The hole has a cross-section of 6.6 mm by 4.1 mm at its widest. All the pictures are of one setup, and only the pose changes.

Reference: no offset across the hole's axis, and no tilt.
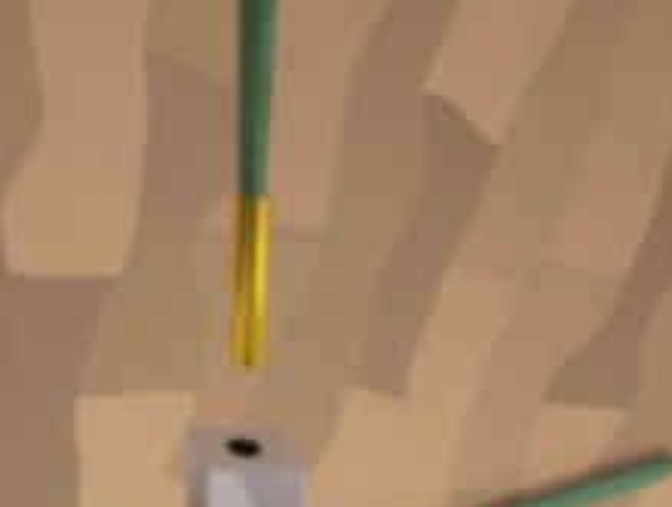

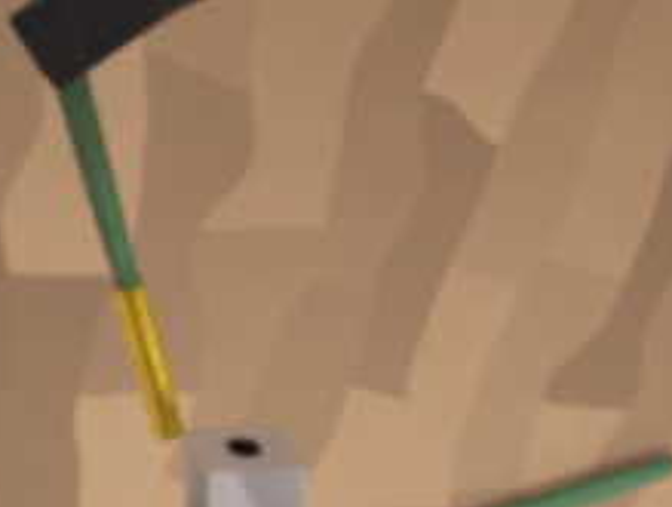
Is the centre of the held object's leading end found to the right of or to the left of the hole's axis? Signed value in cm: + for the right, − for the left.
-0.94
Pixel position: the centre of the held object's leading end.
[168, 431]

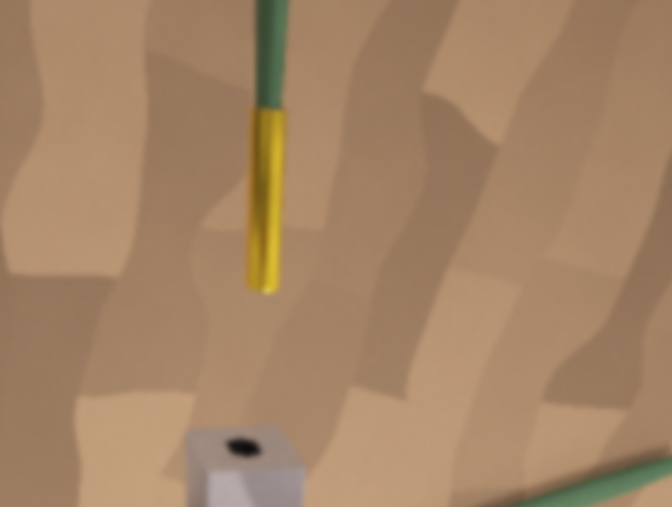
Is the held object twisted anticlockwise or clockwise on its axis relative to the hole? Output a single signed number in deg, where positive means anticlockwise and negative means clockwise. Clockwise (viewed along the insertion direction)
-6
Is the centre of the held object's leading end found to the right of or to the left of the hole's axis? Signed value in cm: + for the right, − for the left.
0.15
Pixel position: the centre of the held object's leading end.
[261, 286]

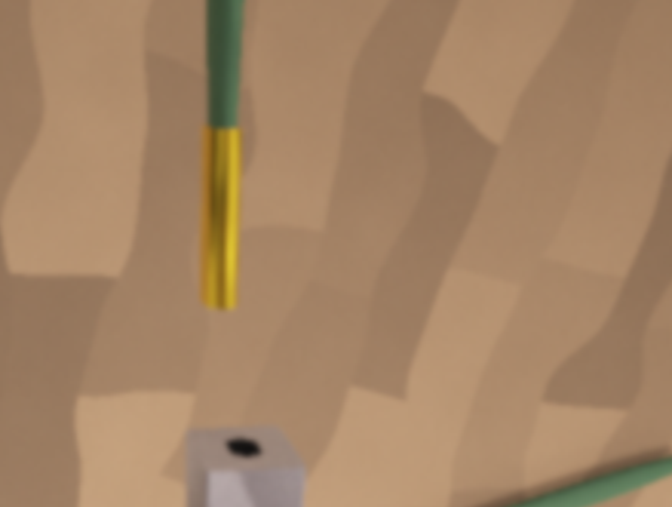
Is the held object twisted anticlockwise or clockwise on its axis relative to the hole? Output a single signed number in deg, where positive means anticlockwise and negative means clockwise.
5
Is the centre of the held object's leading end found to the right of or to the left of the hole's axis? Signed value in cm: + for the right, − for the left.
-0.35
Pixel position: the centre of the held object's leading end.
[218, 303]

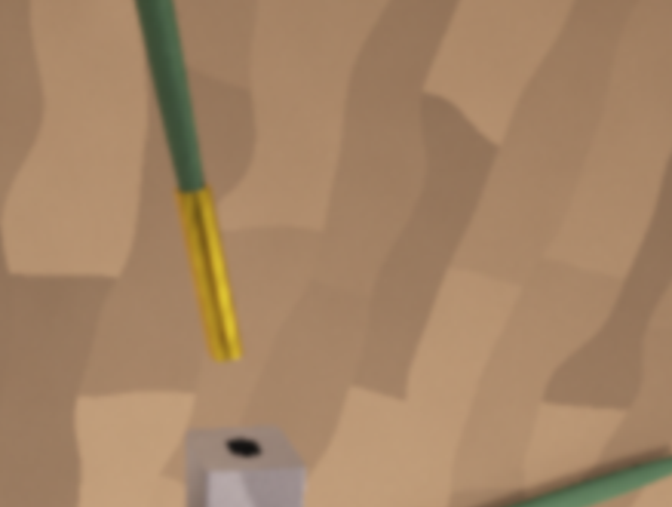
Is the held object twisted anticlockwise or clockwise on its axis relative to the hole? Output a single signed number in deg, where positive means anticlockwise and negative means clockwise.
2
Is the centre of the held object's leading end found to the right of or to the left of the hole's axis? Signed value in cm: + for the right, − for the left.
-0.25
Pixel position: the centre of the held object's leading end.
[225, 353]

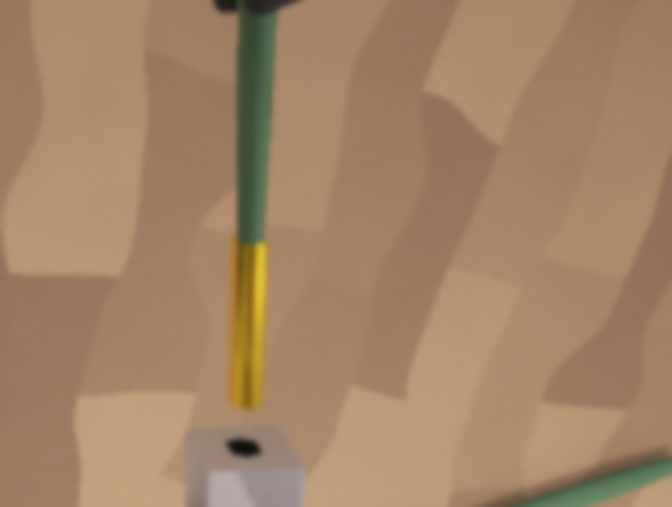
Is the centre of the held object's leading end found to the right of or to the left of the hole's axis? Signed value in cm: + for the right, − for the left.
-0.01
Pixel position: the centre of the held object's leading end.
[244, 401]
